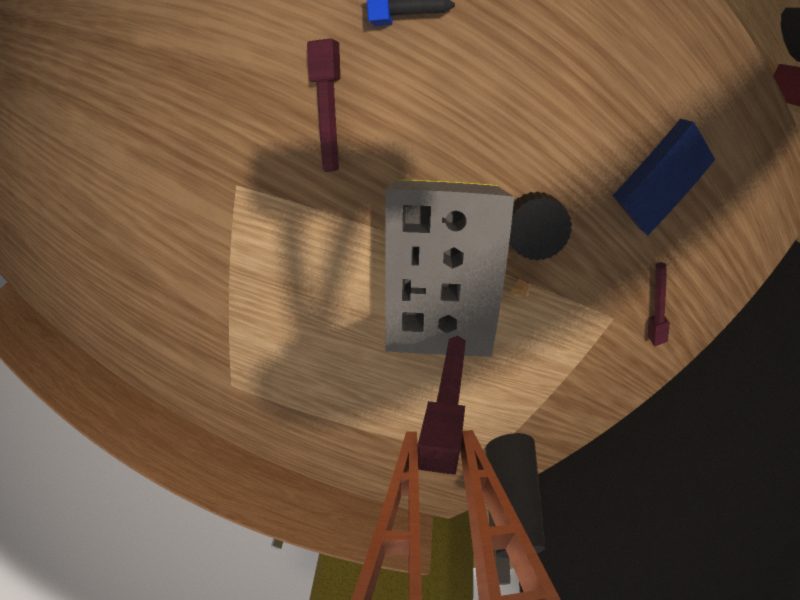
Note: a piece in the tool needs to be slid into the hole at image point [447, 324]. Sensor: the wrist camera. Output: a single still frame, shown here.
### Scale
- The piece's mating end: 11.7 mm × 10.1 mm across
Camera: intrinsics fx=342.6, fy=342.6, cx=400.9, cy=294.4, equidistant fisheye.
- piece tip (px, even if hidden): (457, 343)
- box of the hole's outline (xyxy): [438, 315, 457, 333]
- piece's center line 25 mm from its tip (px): (453, 368)
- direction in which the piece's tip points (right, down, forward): [0.22, -0.41, 0.89]
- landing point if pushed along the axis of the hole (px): (455, 332)
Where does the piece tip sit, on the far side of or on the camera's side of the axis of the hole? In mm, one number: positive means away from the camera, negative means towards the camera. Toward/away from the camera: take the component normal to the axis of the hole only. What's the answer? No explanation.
6.3
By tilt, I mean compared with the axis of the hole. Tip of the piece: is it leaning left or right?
Right.
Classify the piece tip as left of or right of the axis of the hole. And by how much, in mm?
4.6 mm right
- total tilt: 8°
